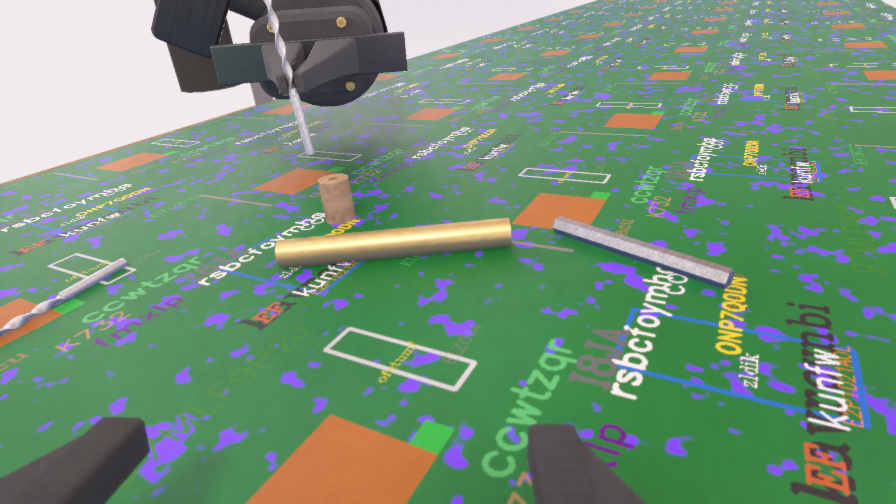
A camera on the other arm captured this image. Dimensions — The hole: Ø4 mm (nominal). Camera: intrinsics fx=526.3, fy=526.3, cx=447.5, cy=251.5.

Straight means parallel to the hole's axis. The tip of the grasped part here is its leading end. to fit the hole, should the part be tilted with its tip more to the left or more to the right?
left
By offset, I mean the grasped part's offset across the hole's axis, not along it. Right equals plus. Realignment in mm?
7 mm
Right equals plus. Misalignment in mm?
-7 mm
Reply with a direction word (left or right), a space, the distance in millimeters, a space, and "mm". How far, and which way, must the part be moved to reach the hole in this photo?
right 7 mm
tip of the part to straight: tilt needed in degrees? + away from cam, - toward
+5°
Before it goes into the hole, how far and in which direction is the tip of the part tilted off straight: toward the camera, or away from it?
5° toward the camera
